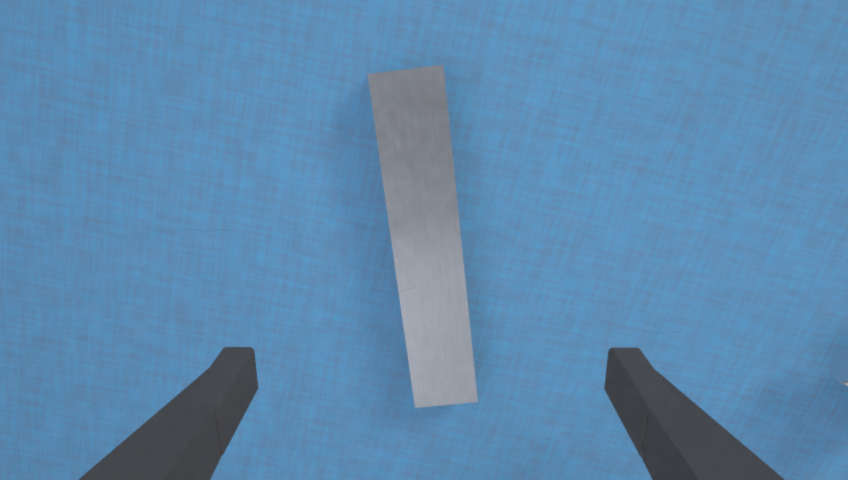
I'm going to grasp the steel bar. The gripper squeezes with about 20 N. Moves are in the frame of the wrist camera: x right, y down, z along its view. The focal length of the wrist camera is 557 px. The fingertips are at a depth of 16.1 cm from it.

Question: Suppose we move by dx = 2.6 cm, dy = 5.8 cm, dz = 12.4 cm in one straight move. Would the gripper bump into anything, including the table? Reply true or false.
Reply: false
